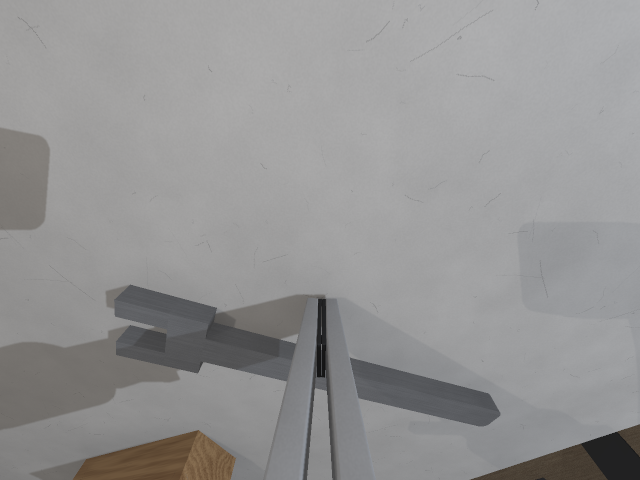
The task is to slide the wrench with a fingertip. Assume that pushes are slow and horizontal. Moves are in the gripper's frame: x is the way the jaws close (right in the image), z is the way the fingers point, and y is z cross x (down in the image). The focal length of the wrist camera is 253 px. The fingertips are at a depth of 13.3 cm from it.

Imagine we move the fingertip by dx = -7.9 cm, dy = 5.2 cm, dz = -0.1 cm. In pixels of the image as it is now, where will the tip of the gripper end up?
(194, 374)

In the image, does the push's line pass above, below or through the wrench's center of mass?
Above it

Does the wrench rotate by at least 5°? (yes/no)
yes

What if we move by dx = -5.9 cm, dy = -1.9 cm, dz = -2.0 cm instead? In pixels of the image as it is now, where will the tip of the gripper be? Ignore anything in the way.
(182, 313)

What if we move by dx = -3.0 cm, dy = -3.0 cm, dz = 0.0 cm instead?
(259, 268)

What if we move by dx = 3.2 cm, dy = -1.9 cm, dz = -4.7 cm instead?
(419, 381)

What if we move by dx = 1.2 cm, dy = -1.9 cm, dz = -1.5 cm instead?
(349, 309)
